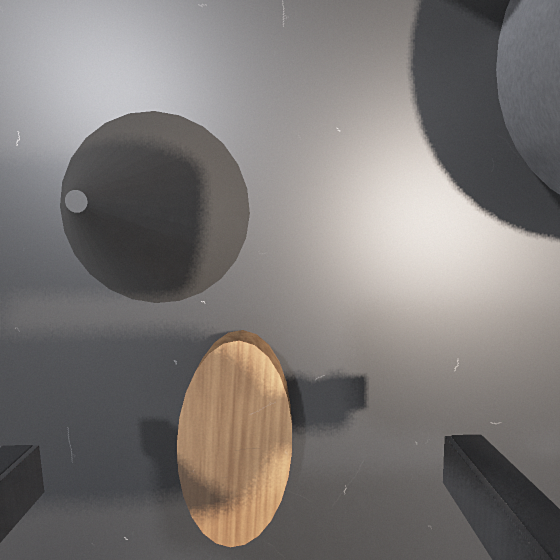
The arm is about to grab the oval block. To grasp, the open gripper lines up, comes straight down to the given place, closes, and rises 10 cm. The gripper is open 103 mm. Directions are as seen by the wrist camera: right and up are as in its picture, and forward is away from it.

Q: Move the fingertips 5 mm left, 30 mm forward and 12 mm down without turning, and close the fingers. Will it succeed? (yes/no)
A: no
